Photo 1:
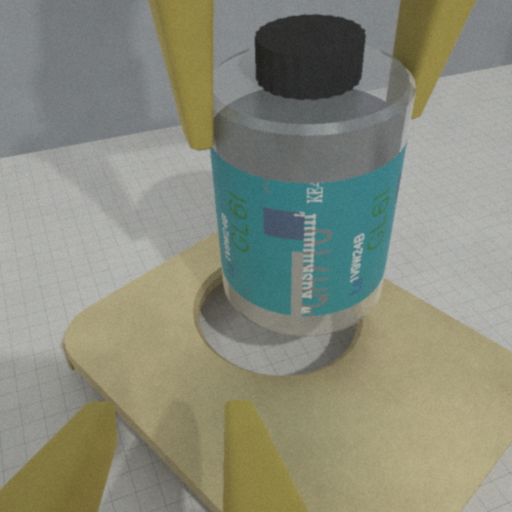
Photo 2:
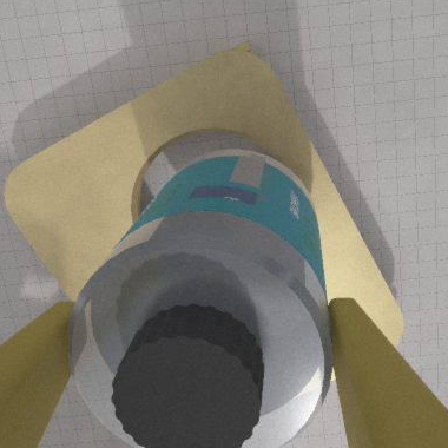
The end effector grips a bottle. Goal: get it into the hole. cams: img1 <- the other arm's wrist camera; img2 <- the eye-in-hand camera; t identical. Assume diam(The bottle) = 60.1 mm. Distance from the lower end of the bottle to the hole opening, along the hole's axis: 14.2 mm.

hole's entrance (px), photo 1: x=277, y=308
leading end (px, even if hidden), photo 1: x=301, y=279
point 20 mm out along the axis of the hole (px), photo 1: x=280, y=271
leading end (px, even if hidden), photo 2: x=236, y=226
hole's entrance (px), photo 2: x=216, y=211
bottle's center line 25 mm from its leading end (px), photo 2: x=228, y=255
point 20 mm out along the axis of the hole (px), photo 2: x=211, y=231
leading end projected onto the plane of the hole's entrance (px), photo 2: x=238, y=213
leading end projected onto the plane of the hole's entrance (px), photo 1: x=298, y=305
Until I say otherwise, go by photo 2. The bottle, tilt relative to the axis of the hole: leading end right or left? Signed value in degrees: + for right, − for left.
3.7
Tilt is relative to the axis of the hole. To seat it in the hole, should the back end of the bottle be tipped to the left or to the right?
right
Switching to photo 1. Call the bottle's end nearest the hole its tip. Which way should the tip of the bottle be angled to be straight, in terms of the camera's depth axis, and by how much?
Toward the camera, 1.5°
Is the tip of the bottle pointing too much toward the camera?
No
